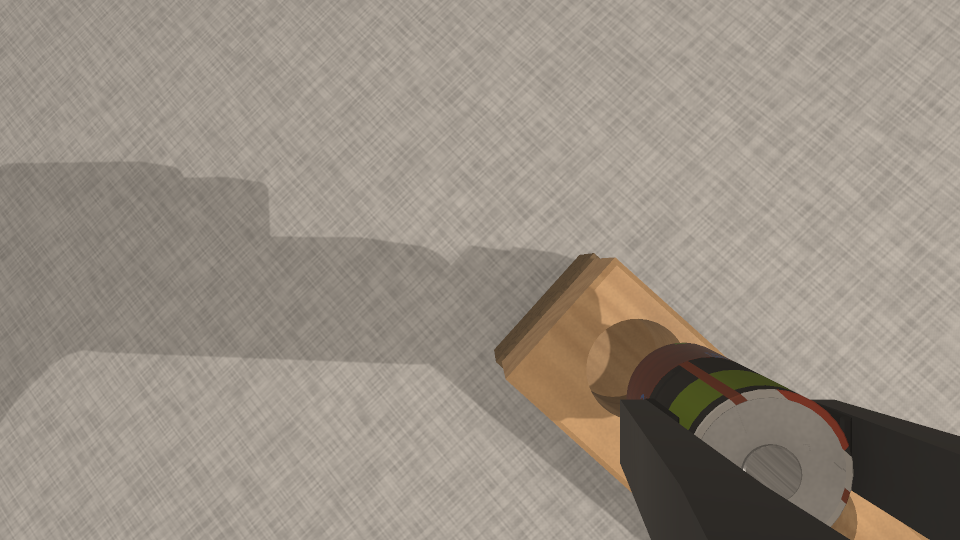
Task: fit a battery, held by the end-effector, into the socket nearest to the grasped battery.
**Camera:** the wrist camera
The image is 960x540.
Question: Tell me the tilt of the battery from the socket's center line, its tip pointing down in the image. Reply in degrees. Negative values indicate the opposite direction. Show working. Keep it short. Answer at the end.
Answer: Tip at [682, 398]
50 mm back along its center line: [769, 472]
If it were straight, that would be at [781, 462]
The difference has a component of 9.9 px down in the image
At about 6.42 px/mm, that's 9.9 / 6.42 = 1.5 mm
Its tail end leans asin(1.5 / 50) = 2° that way, so its tip points up in the image
Final answer: -2
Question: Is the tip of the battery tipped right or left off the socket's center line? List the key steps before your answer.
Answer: Tip at [682, 398]
50 mm back along its center line: [769, 472]
If it were straight, that would be at [781, 462]
The difference has a component of 11.9 px left
At about 6.43 px/mm, that's 11.9 / 6.43 = 1.9 mm
Its tail end leans asin(1.9 / 50) = 2° that way, so its tip points right
Final answer: right
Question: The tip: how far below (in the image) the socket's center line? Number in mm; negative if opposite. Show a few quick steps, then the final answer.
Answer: Tip at [682, 398], socket at [637, 369]
Gap along the axis ≈ 29.9 mm
Pushed straight in, it lands at [649, 376]
Its miss has a component of 6.8 px down in the image
Scale that way ≈ 3.6 px/mm
Offset = 6.8 / 3.6 = 1.9 mm
Final answer: 1.9
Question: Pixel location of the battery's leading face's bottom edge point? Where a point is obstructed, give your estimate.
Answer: [681, 453]
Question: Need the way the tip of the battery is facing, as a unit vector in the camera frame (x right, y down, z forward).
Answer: [0.04, -0.03, 1.00]
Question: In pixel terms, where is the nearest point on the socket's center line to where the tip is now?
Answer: [667, 389]
